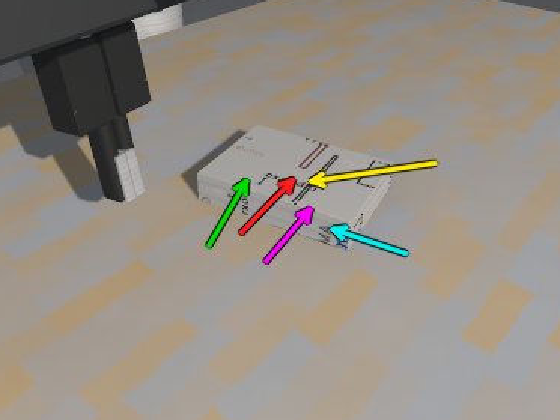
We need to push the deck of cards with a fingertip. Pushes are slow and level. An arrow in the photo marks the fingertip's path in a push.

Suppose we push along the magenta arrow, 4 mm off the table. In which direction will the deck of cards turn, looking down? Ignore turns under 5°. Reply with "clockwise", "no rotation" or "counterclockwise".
counterclockwise
